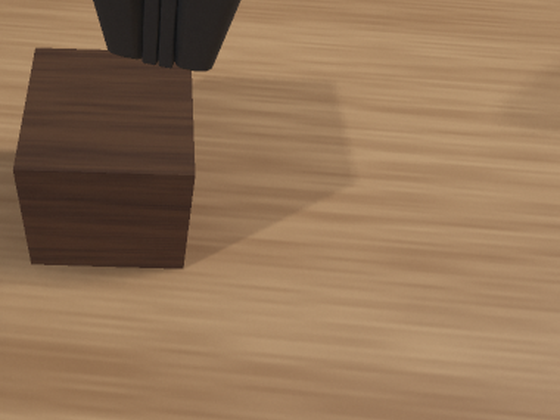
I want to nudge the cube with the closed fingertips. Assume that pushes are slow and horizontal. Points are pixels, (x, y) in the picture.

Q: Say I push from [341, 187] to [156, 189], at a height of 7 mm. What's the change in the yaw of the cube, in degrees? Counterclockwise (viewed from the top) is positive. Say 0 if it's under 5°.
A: 0
